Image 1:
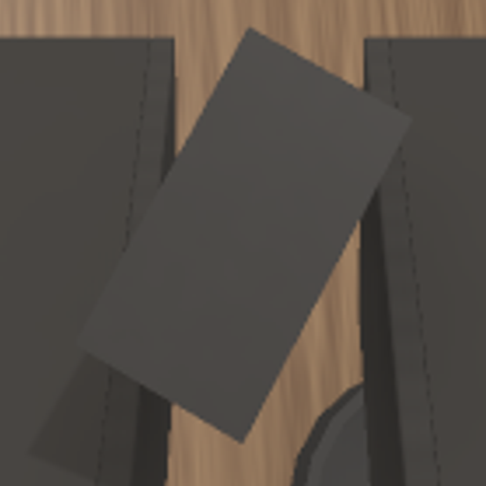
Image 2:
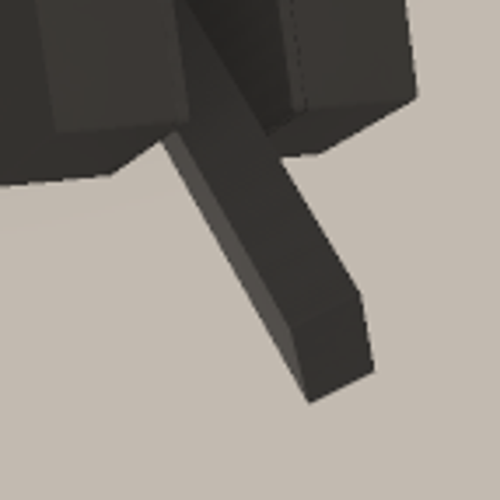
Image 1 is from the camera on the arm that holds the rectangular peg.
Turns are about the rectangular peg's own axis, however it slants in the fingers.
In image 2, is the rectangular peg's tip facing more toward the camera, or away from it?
toward
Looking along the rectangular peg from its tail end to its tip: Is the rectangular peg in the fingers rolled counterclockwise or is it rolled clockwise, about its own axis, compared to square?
clockwise
